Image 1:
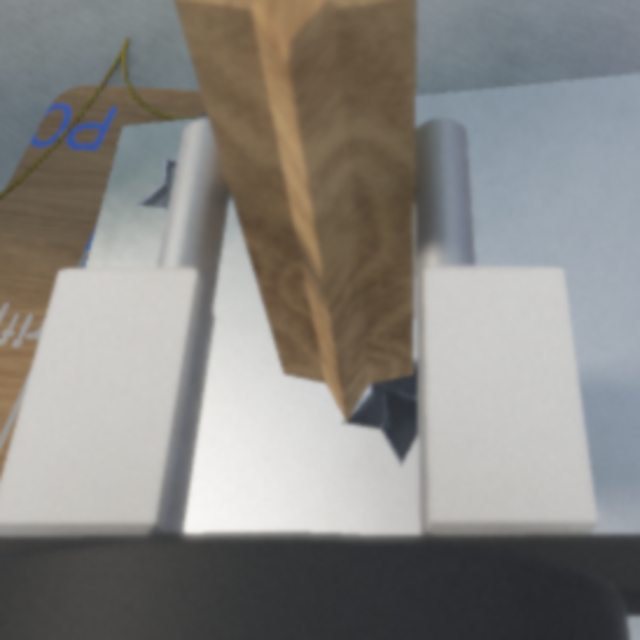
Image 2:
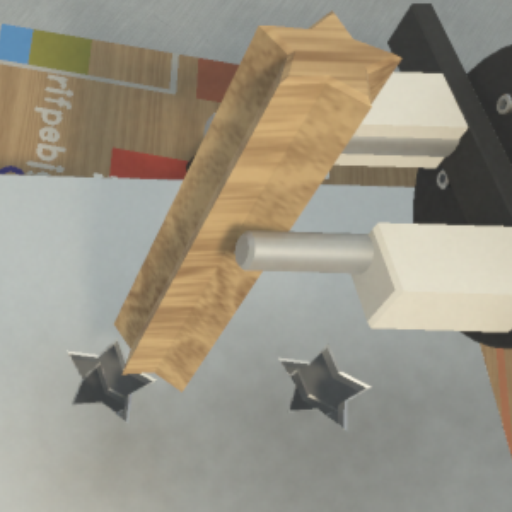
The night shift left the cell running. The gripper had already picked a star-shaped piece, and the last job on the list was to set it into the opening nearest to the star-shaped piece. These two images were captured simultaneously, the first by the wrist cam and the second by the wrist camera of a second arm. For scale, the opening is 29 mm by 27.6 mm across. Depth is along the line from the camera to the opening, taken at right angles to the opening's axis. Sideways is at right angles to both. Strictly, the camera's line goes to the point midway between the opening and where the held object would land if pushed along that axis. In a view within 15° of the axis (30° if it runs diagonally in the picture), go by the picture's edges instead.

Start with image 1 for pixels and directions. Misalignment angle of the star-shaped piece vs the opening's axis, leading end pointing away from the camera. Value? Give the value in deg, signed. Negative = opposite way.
4

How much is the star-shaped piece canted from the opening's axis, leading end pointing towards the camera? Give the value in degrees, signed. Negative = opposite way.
-4

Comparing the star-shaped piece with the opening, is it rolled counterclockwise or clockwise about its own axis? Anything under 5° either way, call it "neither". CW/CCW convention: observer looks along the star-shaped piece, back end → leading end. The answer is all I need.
neither

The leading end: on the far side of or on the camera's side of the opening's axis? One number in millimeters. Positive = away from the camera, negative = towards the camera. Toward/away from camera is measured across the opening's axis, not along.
-1

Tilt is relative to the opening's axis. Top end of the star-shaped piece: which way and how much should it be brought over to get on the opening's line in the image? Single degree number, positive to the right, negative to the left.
-8°

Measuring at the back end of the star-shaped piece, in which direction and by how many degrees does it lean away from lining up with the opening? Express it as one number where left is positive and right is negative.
-8°
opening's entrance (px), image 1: (401, 399)
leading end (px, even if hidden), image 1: (349, 355)
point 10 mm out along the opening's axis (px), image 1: (394, 385)
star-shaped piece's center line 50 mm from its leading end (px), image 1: (334, 244)
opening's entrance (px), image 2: (108, 379)
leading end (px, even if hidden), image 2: (157, 351)
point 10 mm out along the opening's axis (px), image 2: (116, 368)
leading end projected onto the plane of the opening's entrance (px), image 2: (120, 394)
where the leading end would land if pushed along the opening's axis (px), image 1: (380, 415)

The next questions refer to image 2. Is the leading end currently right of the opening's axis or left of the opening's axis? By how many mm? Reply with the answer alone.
right, 3 mm
